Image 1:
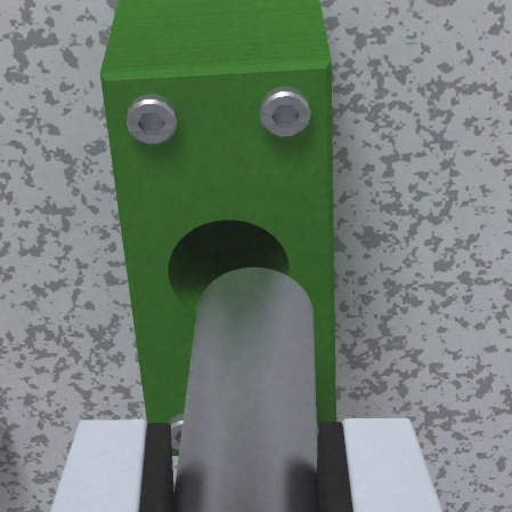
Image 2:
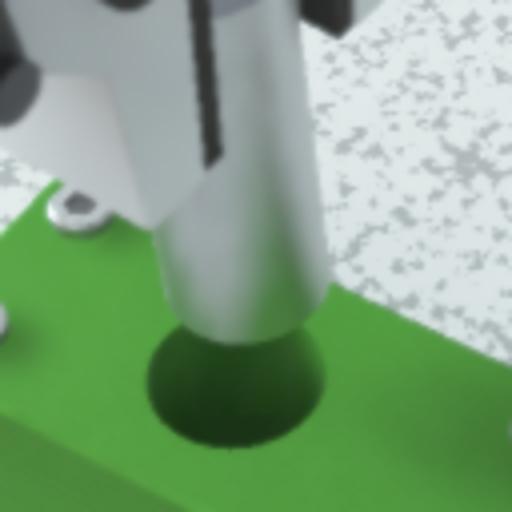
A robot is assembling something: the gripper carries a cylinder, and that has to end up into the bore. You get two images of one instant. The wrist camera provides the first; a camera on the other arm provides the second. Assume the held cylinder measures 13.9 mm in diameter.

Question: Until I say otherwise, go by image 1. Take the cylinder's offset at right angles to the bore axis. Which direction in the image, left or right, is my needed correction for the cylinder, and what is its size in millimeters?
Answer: Left, 3.1 mm

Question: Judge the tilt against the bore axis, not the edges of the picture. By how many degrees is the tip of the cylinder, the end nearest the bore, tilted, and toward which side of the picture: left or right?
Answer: 2.6° to the right

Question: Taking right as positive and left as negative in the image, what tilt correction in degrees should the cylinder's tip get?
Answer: -2.6°
